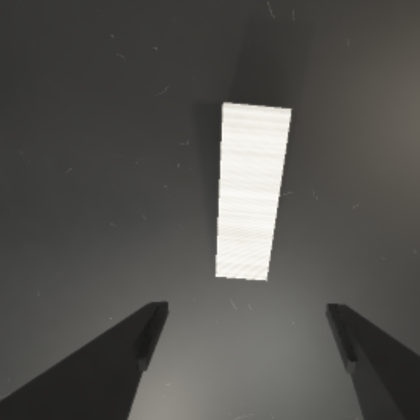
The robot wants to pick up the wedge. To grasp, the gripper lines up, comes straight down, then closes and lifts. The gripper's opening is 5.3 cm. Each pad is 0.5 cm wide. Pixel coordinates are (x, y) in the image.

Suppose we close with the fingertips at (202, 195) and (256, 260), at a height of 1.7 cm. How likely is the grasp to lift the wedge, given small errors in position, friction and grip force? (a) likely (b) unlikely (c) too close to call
b
